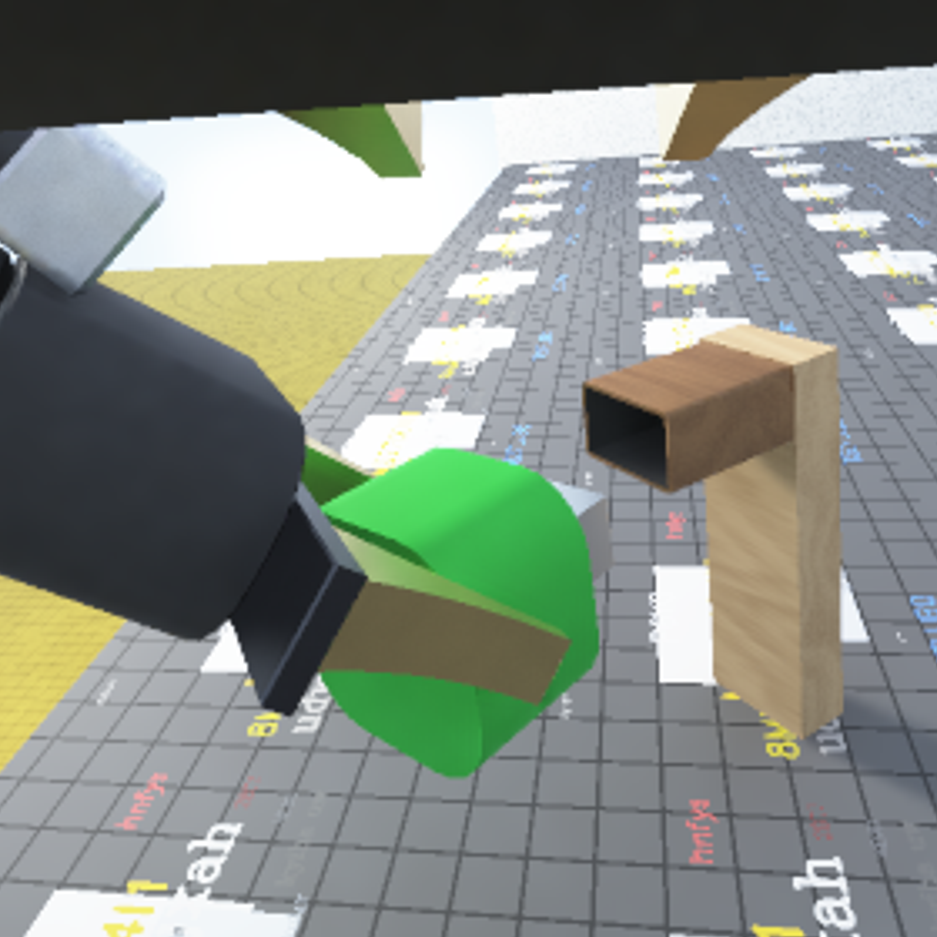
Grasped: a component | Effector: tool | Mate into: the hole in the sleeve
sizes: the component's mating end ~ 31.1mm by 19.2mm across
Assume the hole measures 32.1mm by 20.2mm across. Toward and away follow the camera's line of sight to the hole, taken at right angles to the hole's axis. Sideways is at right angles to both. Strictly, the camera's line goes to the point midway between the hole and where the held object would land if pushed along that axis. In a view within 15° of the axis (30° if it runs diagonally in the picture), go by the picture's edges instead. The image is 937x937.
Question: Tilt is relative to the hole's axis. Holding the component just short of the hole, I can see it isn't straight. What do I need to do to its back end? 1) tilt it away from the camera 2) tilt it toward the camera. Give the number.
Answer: 1

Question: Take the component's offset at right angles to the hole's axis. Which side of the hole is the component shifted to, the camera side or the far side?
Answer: The far side, 8 mm.

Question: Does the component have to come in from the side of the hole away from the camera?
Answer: Yes

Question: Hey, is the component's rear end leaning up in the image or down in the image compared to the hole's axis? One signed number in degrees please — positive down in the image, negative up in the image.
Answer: +7.7

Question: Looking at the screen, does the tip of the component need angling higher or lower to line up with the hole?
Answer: Lower

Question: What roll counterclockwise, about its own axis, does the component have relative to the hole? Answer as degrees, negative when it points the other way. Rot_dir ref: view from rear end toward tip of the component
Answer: +2.5
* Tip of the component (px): [564, 515]
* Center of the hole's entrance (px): [624, 435]
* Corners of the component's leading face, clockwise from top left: [517, 471], [606, 495], [613, 561], [525, 533]
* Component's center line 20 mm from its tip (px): [514, 548]
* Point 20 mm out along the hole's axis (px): [566, 458]
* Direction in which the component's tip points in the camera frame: [0.69, -0.24, 0.68]
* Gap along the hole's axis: 23 mm
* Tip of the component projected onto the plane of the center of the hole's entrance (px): [628, 487]
